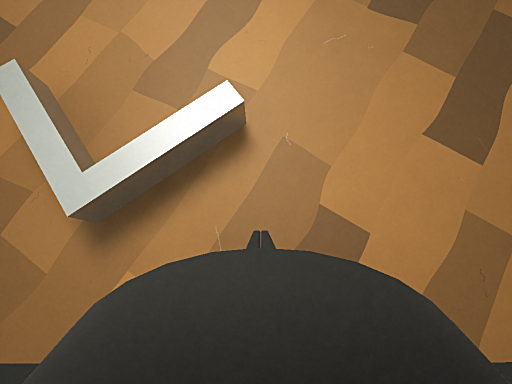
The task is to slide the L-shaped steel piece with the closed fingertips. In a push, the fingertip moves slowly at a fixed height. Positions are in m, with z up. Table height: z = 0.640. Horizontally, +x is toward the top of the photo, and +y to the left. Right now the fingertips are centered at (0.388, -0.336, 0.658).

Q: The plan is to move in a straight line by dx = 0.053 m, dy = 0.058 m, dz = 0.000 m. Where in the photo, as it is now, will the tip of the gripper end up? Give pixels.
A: (144, 134)

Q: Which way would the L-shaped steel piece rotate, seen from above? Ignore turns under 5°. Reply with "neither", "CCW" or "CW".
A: CCW

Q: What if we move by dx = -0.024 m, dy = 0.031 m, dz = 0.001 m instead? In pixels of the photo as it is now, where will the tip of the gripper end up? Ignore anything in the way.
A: (186, 300)

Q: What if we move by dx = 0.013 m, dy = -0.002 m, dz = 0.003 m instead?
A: (265, 212)

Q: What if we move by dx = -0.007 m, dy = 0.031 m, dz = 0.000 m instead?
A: (189, 259)
